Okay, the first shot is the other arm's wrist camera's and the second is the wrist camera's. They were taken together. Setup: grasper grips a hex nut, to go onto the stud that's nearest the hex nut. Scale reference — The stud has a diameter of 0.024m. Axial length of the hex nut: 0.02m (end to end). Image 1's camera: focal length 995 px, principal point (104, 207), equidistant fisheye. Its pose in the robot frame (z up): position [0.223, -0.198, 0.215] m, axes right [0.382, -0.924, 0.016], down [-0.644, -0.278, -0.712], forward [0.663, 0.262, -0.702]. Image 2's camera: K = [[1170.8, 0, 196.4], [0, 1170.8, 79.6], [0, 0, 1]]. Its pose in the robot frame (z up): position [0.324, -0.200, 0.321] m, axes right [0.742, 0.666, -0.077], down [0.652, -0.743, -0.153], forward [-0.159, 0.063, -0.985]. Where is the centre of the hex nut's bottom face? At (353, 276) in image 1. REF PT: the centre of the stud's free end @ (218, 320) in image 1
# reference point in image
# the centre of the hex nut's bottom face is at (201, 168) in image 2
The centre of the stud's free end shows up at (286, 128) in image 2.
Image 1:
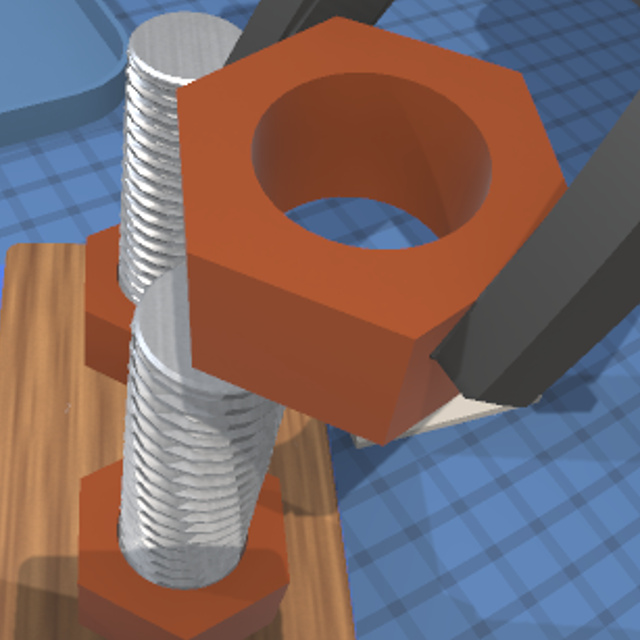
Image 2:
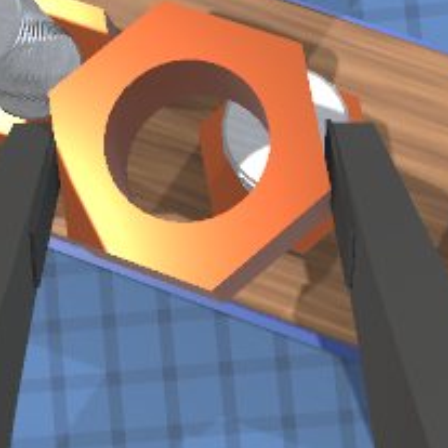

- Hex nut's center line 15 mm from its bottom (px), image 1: (367, 189)
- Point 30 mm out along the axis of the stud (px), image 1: (244, 153)
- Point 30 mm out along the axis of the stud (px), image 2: (285, 106)
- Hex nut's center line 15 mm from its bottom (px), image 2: (190, 147)
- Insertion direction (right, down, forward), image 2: [0.08, 0.15, 0.99]
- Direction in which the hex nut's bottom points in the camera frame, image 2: [0.11, 0.28, 0.95]
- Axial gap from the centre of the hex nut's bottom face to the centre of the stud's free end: 20.4 mm
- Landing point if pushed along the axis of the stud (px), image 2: (209, 177)
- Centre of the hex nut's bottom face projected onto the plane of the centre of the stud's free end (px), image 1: (321, 379)

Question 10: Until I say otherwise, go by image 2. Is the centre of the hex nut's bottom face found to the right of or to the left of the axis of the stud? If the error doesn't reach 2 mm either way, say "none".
Left

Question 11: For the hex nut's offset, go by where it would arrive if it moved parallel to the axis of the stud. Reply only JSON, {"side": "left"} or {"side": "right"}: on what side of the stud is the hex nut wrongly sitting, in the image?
{"side": "left"}

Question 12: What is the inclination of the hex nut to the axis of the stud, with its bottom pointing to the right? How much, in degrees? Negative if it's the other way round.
2

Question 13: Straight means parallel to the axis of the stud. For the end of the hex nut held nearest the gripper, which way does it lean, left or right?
left

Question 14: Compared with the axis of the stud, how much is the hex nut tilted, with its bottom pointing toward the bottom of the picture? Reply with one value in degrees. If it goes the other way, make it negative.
7

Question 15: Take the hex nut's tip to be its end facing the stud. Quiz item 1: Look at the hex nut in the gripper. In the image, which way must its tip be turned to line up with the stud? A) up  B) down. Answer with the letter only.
A

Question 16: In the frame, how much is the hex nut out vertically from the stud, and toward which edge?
8.7 mm, toward the bottom edge

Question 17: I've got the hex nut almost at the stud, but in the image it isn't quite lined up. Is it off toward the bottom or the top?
bottom
